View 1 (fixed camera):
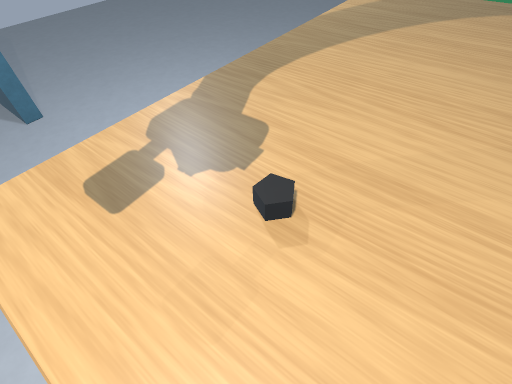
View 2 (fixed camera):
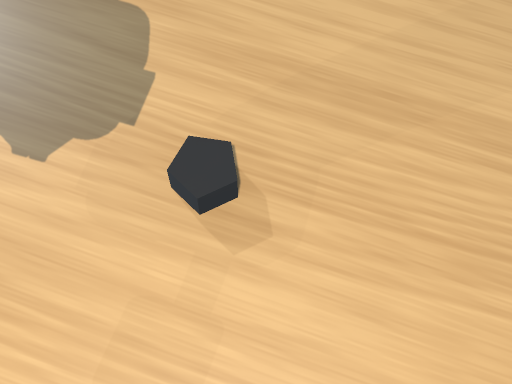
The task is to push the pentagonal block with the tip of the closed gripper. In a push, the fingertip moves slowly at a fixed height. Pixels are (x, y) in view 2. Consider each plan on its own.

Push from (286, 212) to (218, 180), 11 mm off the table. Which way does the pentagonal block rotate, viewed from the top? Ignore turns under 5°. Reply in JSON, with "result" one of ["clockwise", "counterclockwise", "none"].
{"result": "none"}

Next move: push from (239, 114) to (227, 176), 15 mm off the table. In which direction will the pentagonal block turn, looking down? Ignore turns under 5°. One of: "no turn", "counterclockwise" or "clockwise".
clockwise

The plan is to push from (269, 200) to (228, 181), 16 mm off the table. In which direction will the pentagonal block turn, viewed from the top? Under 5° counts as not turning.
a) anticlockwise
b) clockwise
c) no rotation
c
